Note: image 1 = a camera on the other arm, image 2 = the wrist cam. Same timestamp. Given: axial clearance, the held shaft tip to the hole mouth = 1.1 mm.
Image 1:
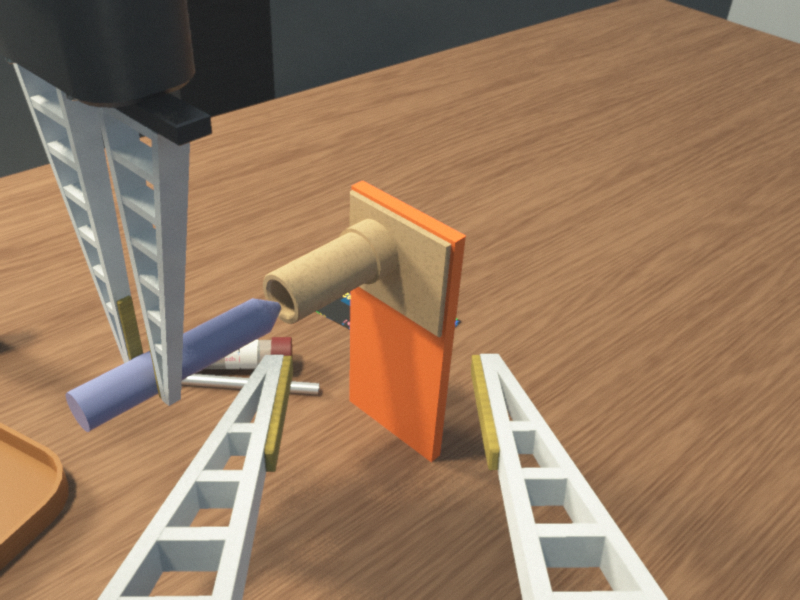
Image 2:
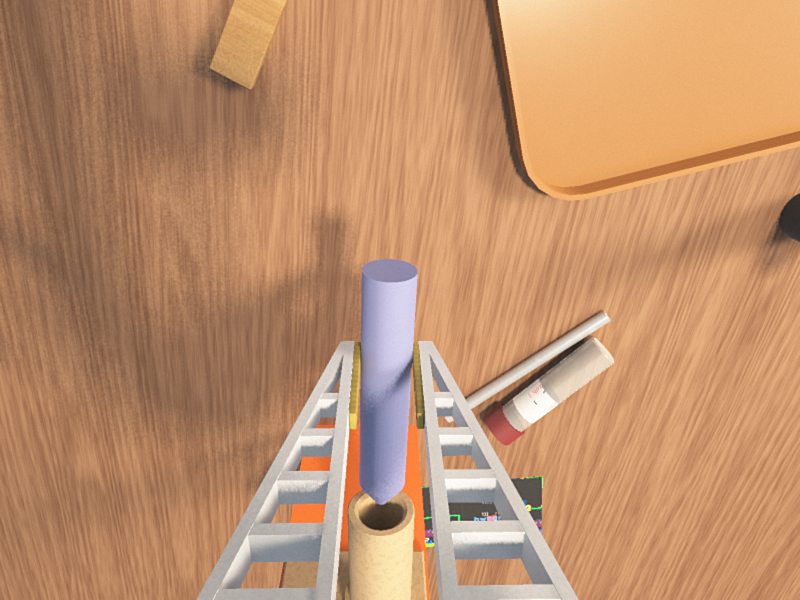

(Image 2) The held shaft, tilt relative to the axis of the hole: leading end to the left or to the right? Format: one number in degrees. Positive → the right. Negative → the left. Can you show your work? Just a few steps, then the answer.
Leading end at (381, 500)
50 mm back along its center line: (385, 388)
If it were straight, that would be at (382, 388)
The difference has a component of 3.4 px to the right
At about 3.07 px/mm, that's 3.4 / 3.07 = 1.1 mm
Its rear end leans asin(1.1 / 50) = 1° that way, so its leading end points to the left
Final answer: -1
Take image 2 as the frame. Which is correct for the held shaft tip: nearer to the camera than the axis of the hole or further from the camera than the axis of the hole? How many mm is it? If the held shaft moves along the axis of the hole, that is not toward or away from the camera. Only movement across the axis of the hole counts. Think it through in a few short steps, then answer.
Image 2: leading end at (381, 500), hole at (381, 509)
Image 1: leading end at (278, 306), hole at (280, 299)
Let g be the gap along the axis, d the offset away from image 2's camera, and s the offset to the right in image 2
s ≈ 0.0 mm
In image 2 it looks 3.1 mm out along the axis: 0.68 g + 0.73 d = 3.1
In image 1 it looks 2.3 mm across the axis (down is positive): 0.71 d - 0.7 s = 2.3
Solving: g = 1.1 mm, d = 3.2 mm
Final answer: 3.2 mm further
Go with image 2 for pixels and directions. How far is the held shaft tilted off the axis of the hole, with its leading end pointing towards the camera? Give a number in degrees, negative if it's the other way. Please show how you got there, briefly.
Leading end at (381, 500)
50 mm back along its center line: (385, 388)
If it were straight, that would be at (382, 388)
The difference has a component of 0.1 px further from the camera
At about 1.84 px/mm, that's 0.1 / 1.84 = 0.1 mm
Its rear end leans asin(0.1 / 50) = 0° that way
Final answer: 0
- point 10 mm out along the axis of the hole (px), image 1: (261, 309)
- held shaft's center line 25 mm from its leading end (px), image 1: (230, 331)
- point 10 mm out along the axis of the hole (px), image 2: (381, 489)
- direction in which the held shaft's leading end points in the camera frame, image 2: [-0.04, 0.88, 0.46]
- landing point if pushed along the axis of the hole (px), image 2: (381, 502)
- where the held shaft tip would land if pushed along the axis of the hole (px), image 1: (280, 305)
